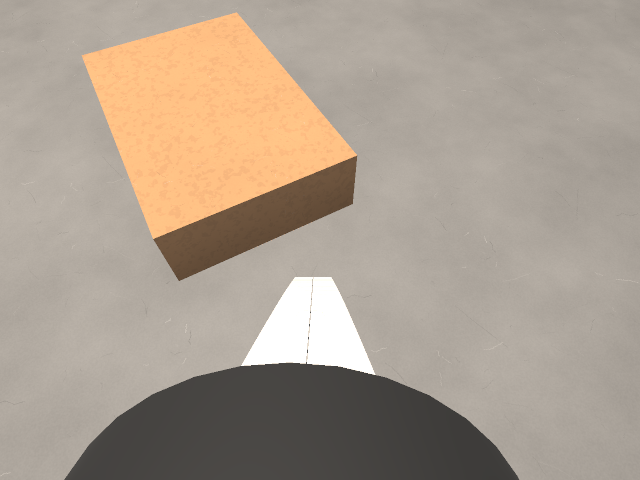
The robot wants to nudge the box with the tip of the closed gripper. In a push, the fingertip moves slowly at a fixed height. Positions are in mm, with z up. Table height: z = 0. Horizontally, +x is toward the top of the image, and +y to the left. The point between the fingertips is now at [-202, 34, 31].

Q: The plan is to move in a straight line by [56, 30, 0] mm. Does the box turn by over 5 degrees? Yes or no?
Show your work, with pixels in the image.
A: The push goes from [313, 282] to [251, 179].
In the image, it goes mostly up.
The center of mass is at [212, 126]. Projected to the push's height, it's at [207, 109].
The push's line passes through the center of mass.
Pushing up, through the center of mass, slides it with almost no turn.
Answer: No
